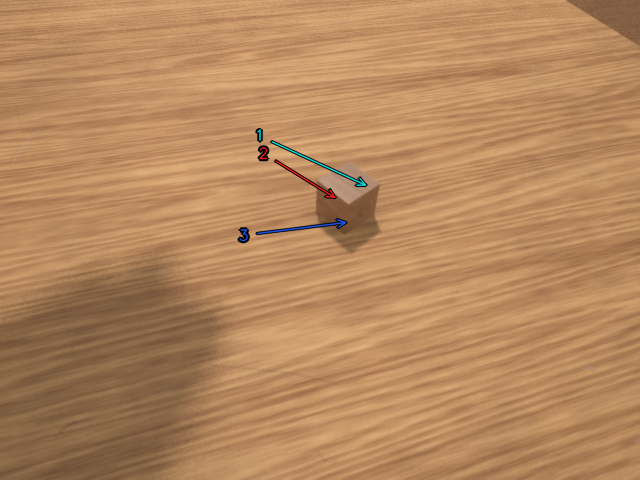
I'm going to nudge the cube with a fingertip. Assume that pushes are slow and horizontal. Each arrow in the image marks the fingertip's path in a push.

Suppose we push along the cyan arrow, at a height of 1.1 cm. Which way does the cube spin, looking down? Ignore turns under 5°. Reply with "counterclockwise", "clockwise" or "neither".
clockwise
